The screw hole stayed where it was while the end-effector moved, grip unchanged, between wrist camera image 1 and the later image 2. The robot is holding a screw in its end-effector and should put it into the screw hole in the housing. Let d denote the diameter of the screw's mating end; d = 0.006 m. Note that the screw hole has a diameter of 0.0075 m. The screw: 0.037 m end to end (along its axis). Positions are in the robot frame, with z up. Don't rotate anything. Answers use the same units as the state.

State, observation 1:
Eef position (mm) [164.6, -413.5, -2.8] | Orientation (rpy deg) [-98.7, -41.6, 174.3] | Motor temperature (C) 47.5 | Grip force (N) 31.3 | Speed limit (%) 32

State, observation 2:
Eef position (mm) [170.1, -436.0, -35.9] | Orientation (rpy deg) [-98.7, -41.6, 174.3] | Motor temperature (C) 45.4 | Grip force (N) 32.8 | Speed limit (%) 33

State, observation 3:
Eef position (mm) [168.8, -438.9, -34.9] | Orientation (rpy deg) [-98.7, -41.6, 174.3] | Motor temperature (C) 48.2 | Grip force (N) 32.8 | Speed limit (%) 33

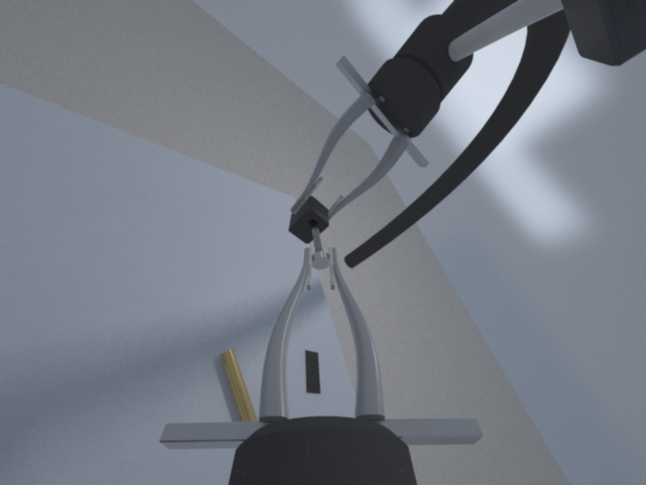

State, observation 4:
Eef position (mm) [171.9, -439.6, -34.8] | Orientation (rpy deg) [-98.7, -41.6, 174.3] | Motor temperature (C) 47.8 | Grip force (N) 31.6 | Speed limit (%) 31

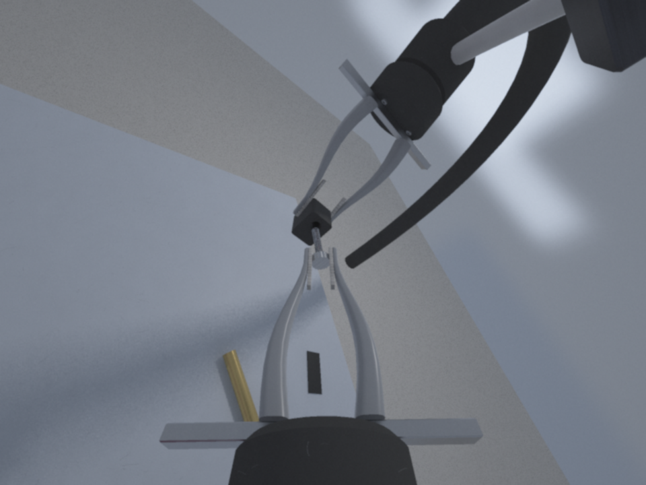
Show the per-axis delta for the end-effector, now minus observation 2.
[1.8, -3.6, 1.1]
